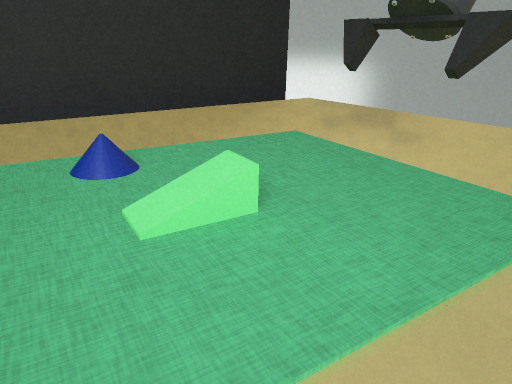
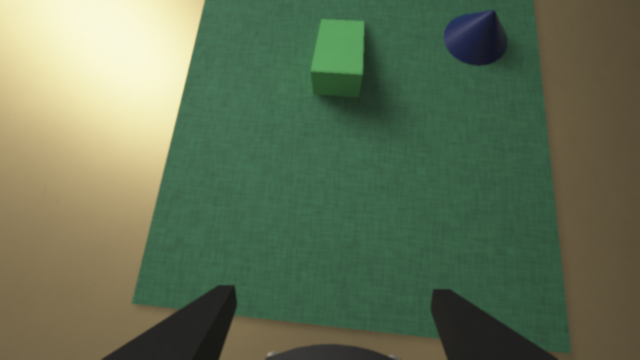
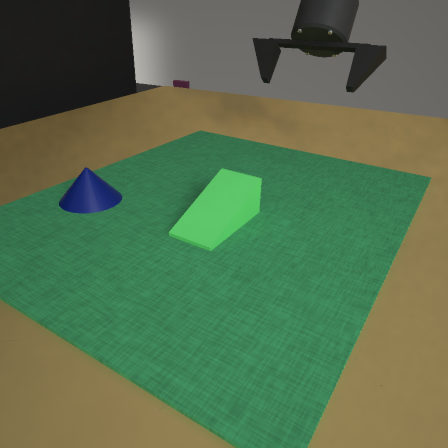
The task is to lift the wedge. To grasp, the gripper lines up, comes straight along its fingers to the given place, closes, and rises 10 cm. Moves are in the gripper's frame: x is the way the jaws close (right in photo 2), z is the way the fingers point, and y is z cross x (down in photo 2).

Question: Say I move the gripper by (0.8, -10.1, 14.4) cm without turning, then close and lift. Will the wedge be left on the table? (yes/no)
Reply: no

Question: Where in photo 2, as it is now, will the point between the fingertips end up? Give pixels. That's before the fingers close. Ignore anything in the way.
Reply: (343, 69)

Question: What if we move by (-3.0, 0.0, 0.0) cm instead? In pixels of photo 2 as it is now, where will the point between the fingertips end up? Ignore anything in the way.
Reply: (270, 295)

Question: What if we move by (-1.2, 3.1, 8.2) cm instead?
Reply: (316, 252)

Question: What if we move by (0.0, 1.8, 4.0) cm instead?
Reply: (332, 274)

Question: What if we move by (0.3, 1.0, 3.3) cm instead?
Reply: (338, 270)

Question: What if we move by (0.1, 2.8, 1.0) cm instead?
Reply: (334, 326)

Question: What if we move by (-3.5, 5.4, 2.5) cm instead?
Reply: (275, 337)

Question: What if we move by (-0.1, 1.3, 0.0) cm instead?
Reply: (330, 318)

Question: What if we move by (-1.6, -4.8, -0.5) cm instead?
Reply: (293, 209)
